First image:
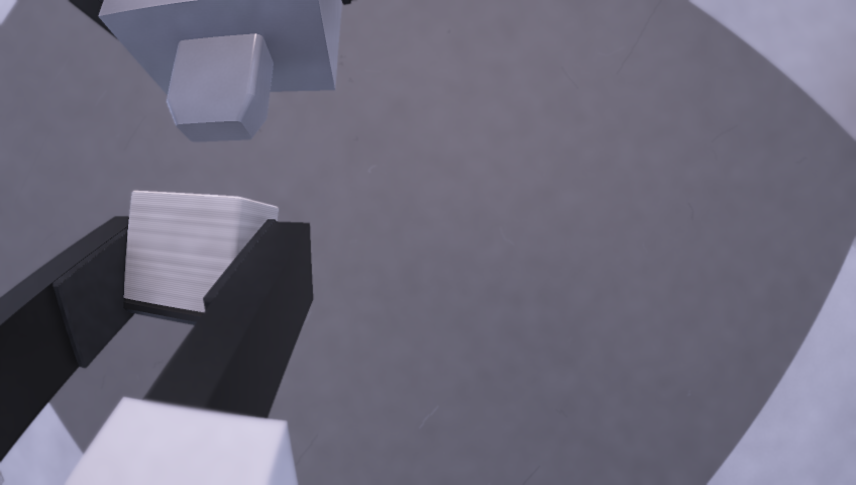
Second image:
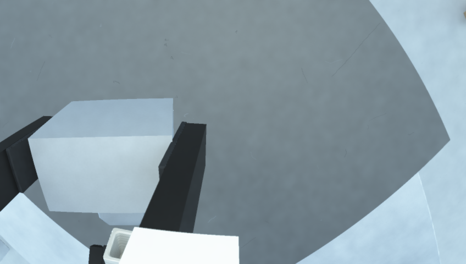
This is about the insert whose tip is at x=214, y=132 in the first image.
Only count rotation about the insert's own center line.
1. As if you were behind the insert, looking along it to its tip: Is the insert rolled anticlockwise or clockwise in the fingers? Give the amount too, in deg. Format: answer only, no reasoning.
Anticlockwise, 12°

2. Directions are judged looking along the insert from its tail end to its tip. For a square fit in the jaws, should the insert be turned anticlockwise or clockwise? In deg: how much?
Clockwise, 12°

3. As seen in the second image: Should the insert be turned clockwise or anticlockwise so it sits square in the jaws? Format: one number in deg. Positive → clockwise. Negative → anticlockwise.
12

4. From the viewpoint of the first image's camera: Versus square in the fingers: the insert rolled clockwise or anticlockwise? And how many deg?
Clockwise, 12°
